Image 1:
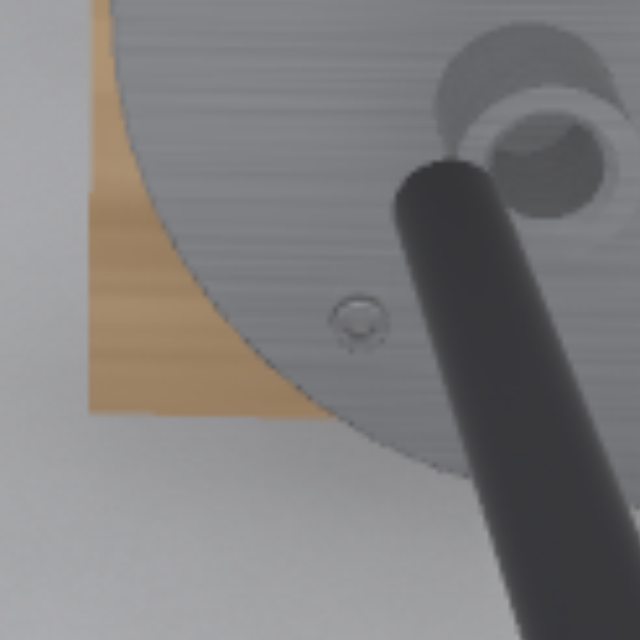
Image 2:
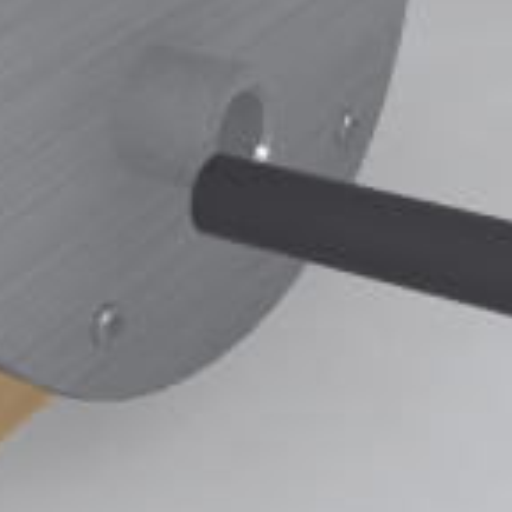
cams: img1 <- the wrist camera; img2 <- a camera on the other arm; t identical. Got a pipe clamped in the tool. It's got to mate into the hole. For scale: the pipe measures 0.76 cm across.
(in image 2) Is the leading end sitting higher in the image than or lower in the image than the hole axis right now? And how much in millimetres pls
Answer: 6 mm lower

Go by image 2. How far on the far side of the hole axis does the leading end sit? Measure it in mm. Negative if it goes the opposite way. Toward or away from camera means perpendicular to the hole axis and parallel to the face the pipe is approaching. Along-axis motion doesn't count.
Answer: -4

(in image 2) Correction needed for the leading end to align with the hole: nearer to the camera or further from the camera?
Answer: further

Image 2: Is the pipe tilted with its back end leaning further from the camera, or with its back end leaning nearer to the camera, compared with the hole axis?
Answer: further
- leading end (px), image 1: (448, 209)
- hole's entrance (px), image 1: (549, 173)
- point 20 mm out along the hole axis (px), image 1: (604, 326)
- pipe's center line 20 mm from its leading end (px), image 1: (504, 368)
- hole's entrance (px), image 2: (246, 134)
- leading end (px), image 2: (214, 193)
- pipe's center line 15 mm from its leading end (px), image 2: (361, 230)
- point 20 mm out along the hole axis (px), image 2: (436, 183)
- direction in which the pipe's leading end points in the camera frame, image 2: [-0.86, -0.21, 0.46]
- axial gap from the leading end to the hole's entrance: 1 mm
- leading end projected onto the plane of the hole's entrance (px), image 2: (204, 190)
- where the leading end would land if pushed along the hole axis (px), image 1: (446, 202)

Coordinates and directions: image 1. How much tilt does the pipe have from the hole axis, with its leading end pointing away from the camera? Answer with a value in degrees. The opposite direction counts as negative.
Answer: -1
